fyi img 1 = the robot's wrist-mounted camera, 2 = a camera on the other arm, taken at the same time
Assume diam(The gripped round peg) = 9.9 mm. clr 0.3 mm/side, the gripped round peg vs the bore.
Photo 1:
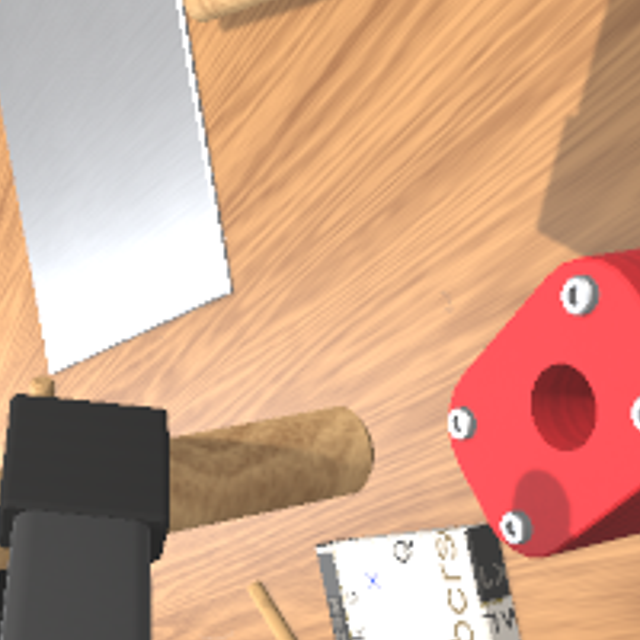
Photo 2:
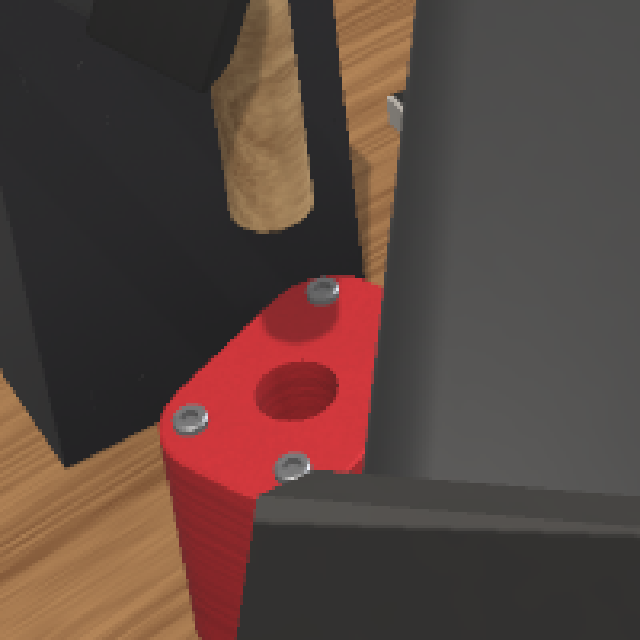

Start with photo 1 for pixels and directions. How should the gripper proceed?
It's lined up and straight, so guide it straight in.
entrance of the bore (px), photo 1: [562, 407]
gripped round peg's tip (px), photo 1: [354, 448]
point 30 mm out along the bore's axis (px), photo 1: [344, 451]
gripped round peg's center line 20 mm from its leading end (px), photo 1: [192, 481]
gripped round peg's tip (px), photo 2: [272, 211]
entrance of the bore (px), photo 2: [296, 390]
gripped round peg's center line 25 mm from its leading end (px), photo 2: [247, 36]
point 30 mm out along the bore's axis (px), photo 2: [270, 202]
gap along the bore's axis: 28.7 mm
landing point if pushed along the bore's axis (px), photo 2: [297, 390]
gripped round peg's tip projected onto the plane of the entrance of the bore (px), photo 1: [561, 406]
